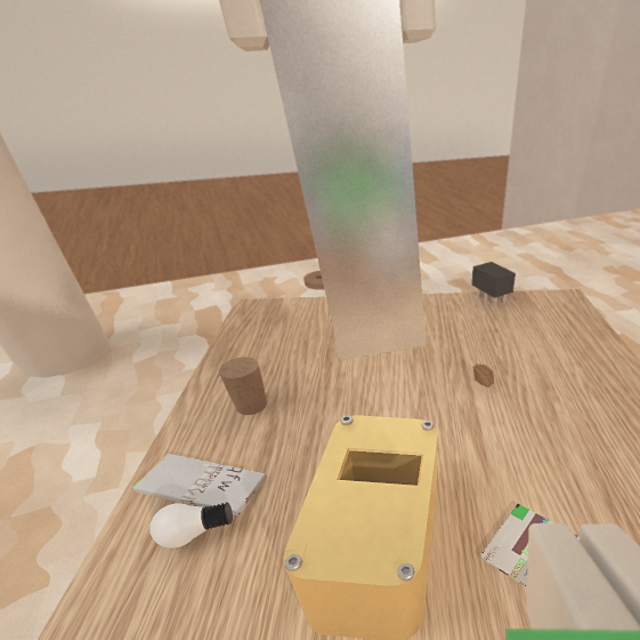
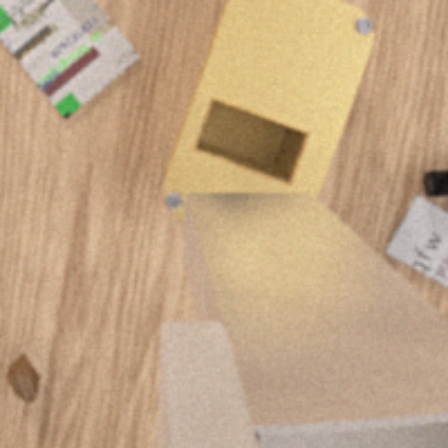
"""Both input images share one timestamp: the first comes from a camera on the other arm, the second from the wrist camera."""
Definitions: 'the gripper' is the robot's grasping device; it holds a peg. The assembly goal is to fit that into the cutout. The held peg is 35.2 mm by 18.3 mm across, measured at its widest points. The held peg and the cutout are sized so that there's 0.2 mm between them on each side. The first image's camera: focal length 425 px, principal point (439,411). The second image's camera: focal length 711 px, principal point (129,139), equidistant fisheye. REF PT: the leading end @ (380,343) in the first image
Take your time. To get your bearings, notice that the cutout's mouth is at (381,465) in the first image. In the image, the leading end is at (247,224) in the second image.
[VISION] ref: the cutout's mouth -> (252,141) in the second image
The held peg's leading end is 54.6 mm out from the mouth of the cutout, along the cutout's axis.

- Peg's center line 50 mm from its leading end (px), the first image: (361,217)
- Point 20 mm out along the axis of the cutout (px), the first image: (378,434)
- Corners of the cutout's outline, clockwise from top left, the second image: (213,98), (307,133), (289,182), (195,149)
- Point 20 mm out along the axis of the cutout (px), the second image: (258,146)
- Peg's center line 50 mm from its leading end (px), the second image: (280,282)
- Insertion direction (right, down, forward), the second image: [0.07, -0.09, 0.99]
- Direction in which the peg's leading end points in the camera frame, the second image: [0.02, -0.13, 0.99]
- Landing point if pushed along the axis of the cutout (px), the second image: (233,192)
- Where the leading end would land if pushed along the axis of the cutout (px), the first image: (388,437)
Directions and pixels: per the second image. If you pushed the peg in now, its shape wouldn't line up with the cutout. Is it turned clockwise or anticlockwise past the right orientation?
It's turned anticlockwise past it.
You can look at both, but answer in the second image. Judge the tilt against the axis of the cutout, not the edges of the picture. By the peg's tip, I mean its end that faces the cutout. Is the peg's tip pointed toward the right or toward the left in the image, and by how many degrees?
Toward the left, 3.2°
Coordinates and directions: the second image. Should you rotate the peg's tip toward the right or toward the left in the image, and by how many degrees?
Toward the right, 3.2°
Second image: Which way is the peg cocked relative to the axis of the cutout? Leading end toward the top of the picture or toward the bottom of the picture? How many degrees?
Up, 2.4°
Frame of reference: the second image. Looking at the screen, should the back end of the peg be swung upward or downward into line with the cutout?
upward
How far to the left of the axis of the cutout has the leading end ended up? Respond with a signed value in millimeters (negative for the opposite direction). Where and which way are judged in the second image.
6
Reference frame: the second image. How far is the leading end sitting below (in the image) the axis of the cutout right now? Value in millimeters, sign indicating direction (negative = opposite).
18
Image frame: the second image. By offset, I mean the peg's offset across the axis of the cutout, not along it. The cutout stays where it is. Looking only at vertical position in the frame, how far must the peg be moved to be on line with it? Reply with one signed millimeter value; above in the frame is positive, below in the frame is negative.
+18 mm
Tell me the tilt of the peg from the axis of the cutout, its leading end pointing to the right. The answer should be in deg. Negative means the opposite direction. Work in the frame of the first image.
3.5
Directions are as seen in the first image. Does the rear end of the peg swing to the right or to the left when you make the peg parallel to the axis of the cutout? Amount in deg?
Right, 3.5°
